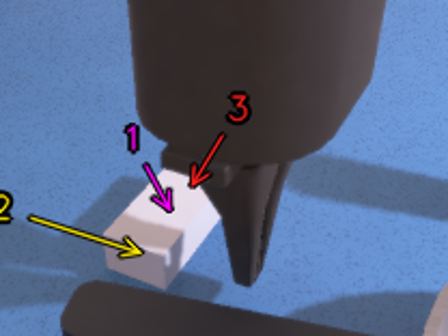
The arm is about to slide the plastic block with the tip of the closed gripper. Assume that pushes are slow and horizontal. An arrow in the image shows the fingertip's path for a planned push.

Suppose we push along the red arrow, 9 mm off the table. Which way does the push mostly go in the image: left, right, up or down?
down

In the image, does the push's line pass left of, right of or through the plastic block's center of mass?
Through it

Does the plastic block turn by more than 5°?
No.
